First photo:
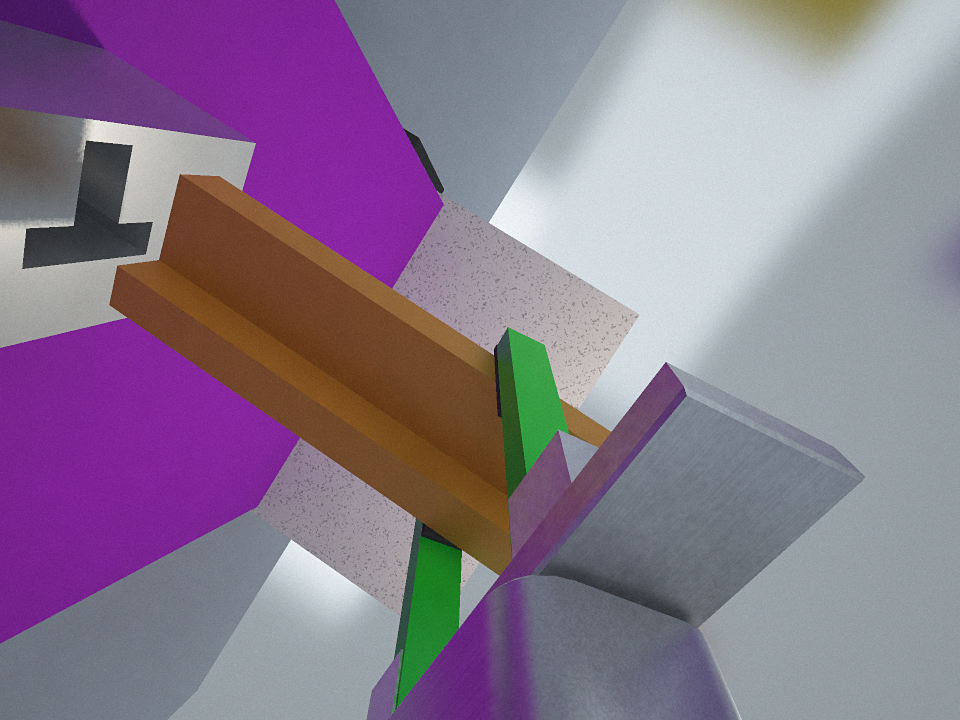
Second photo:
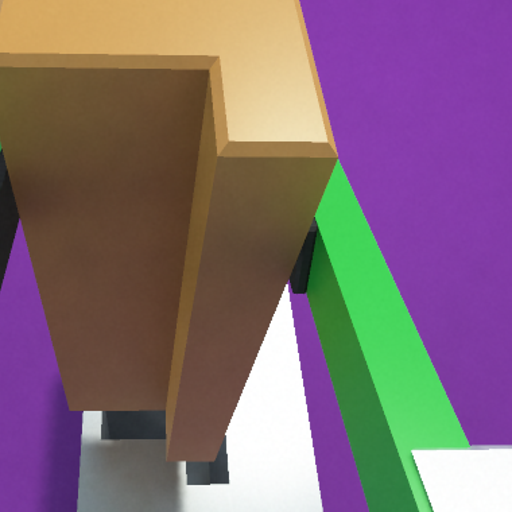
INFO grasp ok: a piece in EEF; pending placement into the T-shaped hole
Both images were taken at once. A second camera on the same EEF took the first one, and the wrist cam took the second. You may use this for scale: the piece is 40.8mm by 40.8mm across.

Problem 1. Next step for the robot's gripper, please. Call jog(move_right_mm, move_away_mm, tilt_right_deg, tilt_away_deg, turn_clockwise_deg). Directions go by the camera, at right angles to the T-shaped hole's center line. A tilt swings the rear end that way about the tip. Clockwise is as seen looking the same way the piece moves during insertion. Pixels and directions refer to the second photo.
jog(7.4, 0.7, -1, 0, 0)
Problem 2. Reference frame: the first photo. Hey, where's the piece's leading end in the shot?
(181, 235)
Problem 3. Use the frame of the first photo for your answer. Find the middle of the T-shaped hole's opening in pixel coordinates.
(100, 205)
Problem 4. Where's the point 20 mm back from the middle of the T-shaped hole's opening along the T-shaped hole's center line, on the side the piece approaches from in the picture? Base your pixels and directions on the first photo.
(149, 237)
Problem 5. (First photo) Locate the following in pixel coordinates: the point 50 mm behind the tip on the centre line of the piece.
(312, 322)
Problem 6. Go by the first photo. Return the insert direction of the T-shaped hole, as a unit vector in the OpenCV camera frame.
[-0.84, -0.54, 0.08]
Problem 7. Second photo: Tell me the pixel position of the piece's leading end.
(140, 385)
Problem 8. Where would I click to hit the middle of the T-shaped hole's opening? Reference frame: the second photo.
(163, 414)
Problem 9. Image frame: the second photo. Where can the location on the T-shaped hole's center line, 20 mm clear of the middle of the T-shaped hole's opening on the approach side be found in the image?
(164, 396)
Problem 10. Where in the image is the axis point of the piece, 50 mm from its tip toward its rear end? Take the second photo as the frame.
(142, 317)
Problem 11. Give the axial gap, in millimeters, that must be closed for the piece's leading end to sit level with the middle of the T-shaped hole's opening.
31.4 mm
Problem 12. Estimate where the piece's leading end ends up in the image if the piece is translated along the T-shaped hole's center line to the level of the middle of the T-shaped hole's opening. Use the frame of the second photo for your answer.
(141, 416)
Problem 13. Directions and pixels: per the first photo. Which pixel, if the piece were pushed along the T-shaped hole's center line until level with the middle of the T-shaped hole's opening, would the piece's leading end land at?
(102, 183)
